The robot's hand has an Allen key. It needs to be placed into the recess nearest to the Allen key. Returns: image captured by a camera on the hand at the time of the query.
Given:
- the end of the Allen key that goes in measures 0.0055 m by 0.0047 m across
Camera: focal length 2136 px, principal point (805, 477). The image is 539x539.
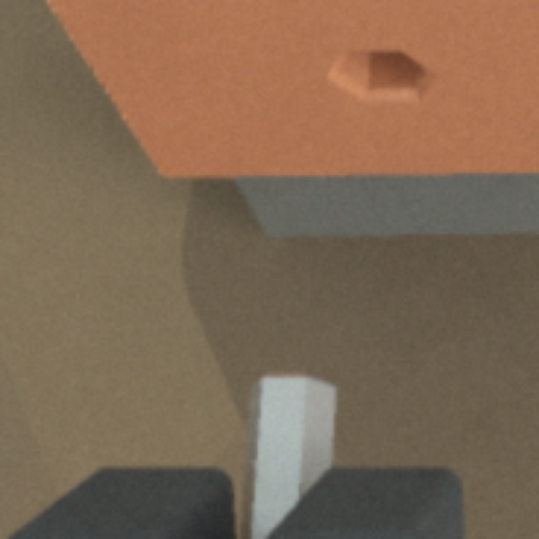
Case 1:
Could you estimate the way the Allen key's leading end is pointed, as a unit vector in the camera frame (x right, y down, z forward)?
[0.01, -0.97, 0.23]

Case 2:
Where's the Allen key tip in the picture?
(293, 382)

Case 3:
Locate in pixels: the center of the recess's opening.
(381, 76)

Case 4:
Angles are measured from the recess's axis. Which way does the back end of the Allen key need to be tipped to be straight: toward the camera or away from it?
The back end needs to be tipped toward the camera.

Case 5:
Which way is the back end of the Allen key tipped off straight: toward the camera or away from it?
The back end is tipped away from the camera.

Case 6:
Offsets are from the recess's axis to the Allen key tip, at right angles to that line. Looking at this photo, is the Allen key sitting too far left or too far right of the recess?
It's sitting too far left.

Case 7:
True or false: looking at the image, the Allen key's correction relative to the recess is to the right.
True

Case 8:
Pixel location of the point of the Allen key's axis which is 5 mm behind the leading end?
(288, 458)

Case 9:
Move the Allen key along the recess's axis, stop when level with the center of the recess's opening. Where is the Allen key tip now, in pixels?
(318, 70)
